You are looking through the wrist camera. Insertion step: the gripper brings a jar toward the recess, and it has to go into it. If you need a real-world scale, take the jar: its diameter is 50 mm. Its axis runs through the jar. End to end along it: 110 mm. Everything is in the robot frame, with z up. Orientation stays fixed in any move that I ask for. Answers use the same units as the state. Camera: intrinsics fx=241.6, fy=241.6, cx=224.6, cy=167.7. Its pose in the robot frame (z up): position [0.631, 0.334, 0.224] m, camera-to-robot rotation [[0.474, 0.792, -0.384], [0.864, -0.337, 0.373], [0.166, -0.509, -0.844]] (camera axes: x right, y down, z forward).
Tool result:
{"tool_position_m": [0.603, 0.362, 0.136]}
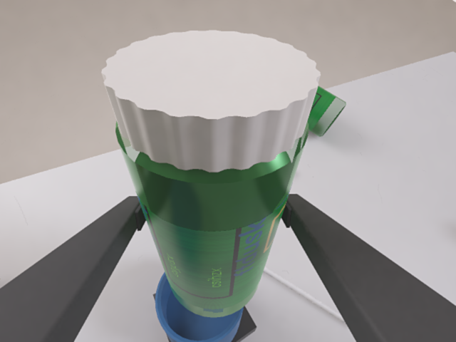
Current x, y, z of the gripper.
[0.603, 0.362, 0.136]
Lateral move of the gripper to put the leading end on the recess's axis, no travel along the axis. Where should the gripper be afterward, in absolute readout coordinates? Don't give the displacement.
[0.599, 0.353, 0.135]
